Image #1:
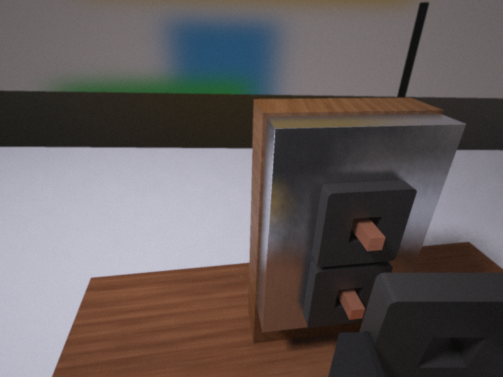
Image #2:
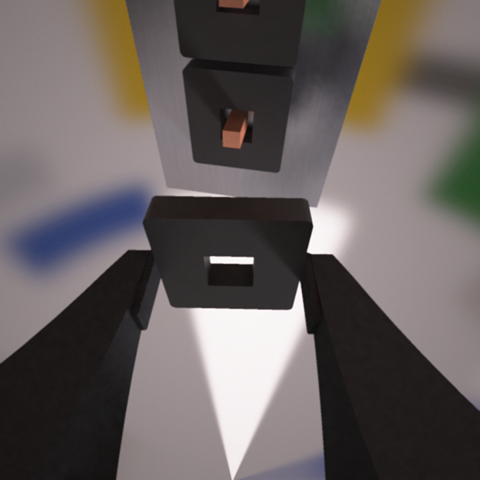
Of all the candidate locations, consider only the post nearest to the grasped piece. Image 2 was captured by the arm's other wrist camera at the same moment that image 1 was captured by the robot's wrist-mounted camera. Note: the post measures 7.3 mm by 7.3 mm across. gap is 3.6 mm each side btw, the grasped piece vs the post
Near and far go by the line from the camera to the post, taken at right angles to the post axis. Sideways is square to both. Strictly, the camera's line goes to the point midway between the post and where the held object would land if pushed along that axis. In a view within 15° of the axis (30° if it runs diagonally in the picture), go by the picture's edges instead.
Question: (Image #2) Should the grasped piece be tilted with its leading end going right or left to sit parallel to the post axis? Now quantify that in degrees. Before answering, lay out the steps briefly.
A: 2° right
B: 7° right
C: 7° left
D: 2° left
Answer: Leading end at (231,249)
10 mm back along its center line: (229,274)
If it were straight, that would be at (225,274)
The difference has a component of 4.2 px right
At about 3.29 px/mm, that's 4.2 / 3.29 = 1.3 mm
Its back end leans asin(1.3 / 10) = 7° that way, so its leading end points left
Final answer: B

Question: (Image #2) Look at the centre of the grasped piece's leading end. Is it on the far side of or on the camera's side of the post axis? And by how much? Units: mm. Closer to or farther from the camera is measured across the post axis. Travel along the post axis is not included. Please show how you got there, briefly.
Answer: Image #2: leading end at (231,249), post at (231,139)
Image #1: leading end at (433,322), post at (376,244)
Let g be the gap along the axis, d the offset away from image #2's camera, and s the offset to the right in image #2
s ≈ 11.7 mm
In image #2 it looks 31.5 mm out along the axis: 0.54 g + 0.84 d - 0.07 s = 31.5
In image #1 it looks 27.5 mm out along the axis: 0.75 g - 0.39 d - 0.53 s = 27.5
Solving: g = 48.7 mm, d = 7.2 mm
Final answer: far side, 7.2 mm

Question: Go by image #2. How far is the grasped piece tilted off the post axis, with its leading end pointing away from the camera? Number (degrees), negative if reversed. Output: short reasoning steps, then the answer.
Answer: Leading end at (231,249)
10 mm back along its center line: (229,274)
If it were straight, that would be at (225,274)
The difference has a component of 1.6 px towards the camera
At about 1.79 px/mm, that's 1.6 / 1.79 = 0.9 mm
Its back end leans asin(0.9 / 10) = 5° that way, so its leading end points away from the camera
Final answer: 5

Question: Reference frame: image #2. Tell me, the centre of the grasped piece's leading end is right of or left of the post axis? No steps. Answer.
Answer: right
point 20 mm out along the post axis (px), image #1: (400,275)
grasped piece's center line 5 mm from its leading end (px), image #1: (442,338)
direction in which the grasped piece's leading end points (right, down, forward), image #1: [0.00, -0.53, 0.85]
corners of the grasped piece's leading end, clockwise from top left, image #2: (149,194), (309,197), (289,288), (175,285)
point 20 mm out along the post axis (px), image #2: (220,168)
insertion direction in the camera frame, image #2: [0.17, -0.75, 0.64]
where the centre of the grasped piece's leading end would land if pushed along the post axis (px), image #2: (253,162)
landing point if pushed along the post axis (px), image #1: (360,228)

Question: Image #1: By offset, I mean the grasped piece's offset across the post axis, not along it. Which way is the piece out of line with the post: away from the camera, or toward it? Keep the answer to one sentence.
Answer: It is out of line toward the camera.

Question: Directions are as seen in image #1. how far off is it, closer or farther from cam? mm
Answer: closer, 13.7 mm
